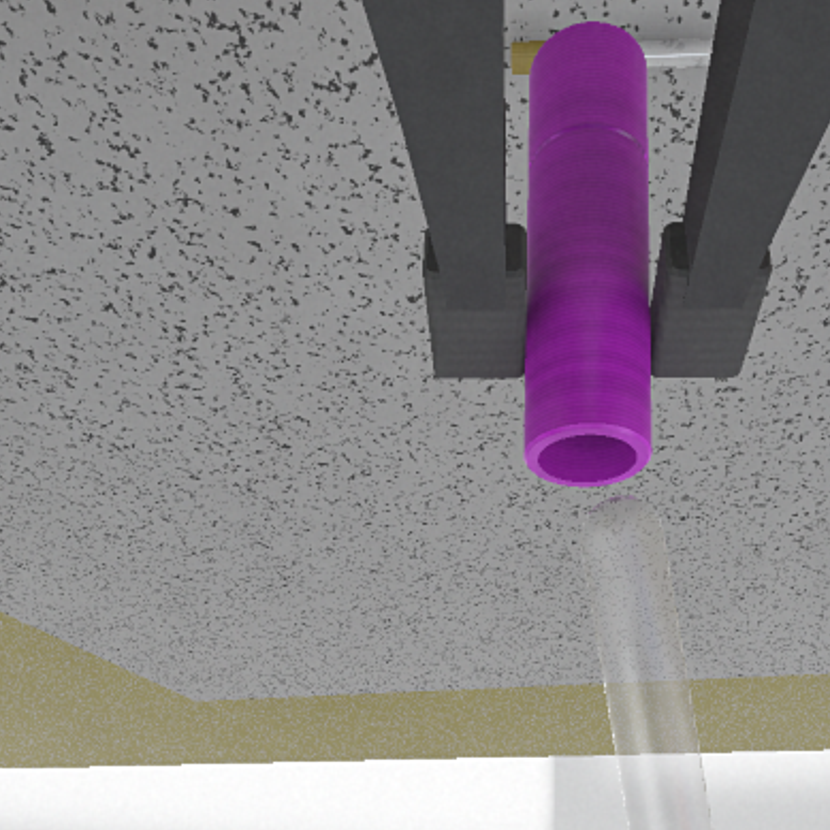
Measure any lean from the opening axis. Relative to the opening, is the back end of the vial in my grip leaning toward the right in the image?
Yes

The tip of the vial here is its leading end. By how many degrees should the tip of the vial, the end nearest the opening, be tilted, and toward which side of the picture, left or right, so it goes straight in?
10° to the right

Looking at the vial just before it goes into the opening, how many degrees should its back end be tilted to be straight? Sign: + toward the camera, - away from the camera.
+12°

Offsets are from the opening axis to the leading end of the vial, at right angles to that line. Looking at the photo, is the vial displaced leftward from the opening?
No

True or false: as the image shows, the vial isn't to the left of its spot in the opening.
True

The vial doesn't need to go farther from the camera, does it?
Yes, it does.
